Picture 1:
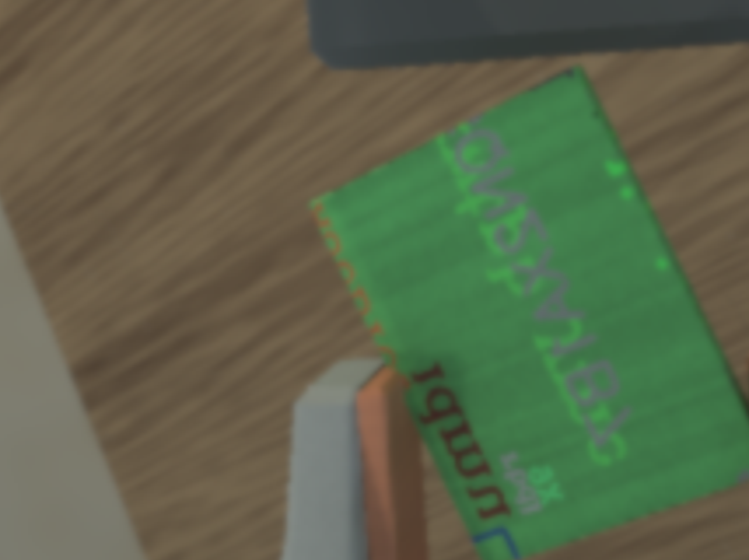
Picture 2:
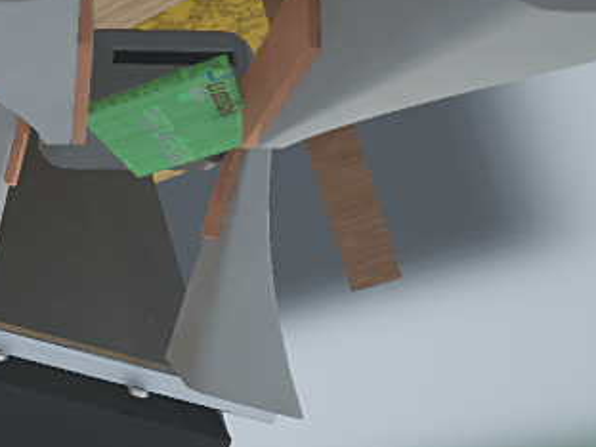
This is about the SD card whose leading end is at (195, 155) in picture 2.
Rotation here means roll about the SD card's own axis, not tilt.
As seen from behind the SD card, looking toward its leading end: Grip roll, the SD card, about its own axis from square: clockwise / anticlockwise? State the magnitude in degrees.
11 deg anticlockwise
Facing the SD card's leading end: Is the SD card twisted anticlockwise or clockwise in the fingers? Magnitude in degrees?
11 deg clockwise
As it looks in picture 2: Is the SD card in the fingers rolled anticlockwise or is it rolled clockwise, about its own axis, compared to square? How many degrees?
11 deg anticlockwise
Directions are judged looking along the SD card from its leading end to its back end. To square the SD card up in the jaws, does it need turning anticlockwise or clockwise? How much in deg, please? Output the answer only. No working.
11 deg anticlockwise
